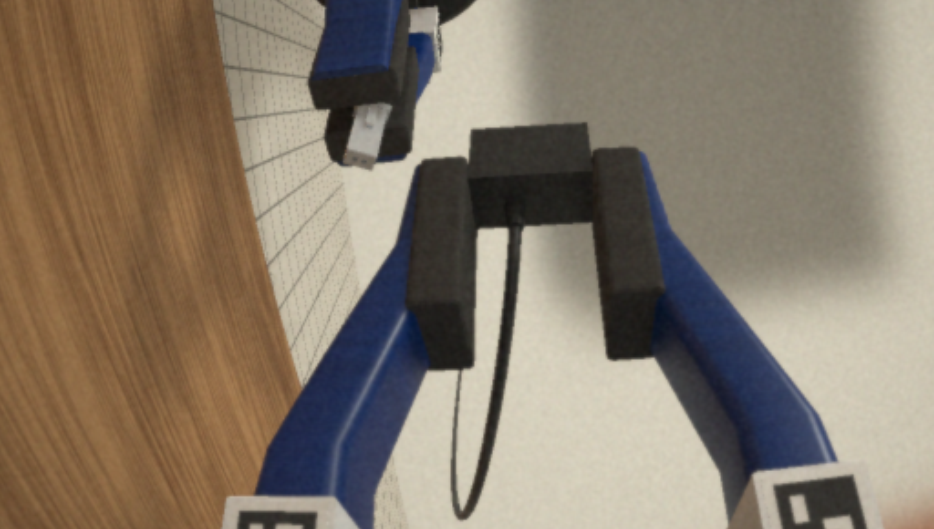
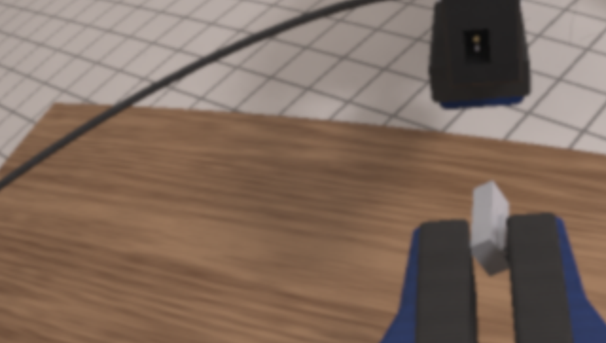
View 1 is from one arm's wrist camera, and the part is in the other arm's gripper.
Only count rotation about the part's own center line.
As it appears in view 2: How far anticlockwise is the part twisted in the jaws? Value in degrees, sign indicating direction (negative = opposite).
25.9
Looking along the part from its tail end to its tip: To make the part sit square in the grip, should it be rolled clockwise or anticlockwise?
clockwise
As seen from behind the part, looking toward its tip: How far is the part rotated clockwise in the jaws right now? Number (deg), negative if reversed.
-25.9
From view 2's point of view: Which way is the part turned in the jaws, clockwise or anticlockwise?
anticlockwise
